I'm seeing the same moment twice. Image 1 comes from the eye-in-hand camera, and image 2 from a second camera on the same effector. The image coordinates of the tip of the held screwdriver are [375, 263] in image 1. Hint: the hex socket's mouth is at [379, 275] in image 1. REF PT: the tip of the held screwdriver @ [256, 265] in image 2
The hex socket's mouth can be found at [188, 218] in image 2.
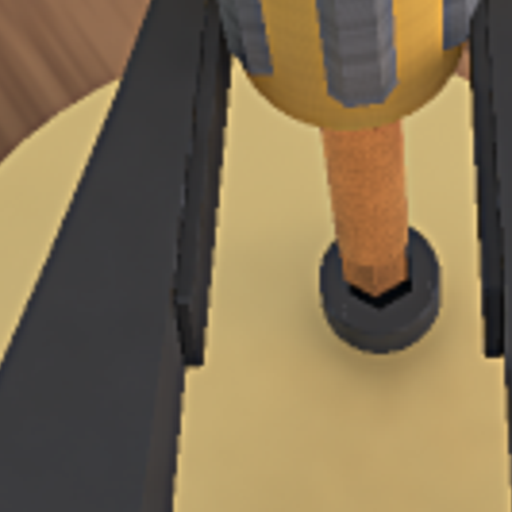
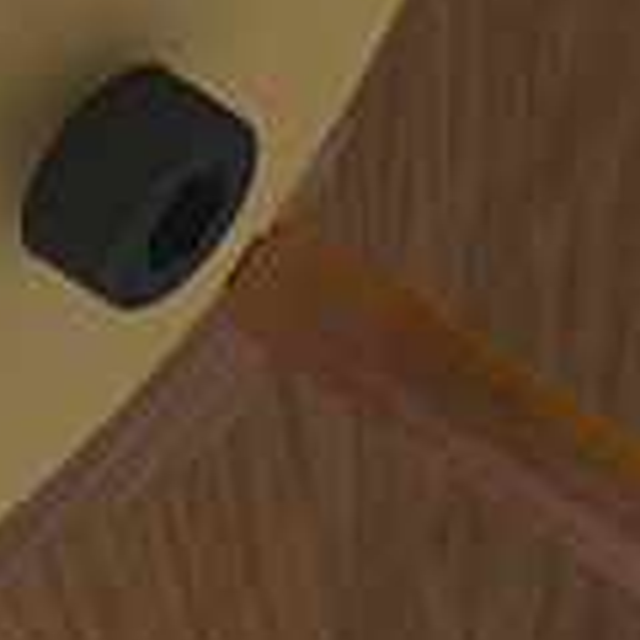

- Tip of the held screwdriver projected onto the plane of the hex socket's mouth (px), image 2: [182, 217]
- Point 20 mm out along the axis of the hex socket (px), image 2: [450, 388]
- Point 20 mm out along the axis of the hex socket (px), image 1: [373, 210]
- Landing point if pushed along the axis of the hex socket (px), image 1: [377, 280]
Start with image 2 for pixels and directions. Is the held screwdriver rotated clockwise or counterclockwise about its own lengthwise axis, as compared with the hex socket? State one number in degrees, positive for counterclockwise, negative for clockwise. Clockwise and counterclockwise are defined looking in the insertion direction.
-0.4
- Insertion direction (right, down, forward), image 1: [0.01, 0.55, 0.84]
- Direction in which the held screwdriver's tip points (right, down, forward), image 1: [0.01, 0.55, 0.84]
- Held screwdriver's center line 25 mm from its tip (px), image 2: [585, 479]
